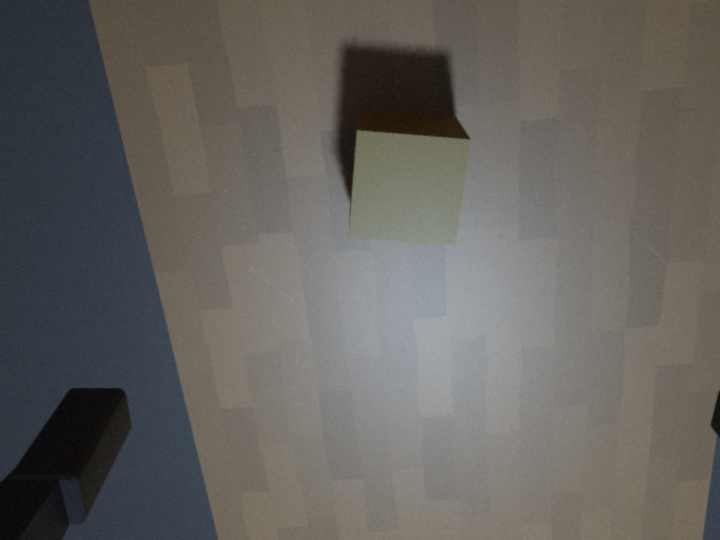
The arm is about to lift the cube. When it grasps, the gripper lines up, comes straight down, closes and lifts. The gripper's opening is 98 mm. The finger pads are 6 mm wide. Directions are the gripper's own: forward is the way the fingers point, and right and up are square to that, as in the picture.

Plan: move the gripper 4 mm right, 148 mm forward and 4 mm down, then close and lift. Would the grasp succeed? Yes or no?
Yes

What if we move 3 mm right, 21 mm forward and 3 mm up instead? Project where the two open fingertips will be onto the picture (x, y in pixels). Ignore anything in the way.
(176, 335) and (681, 332)

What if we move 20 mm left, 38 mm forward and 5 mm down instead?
(94, 327) and (536, 325)
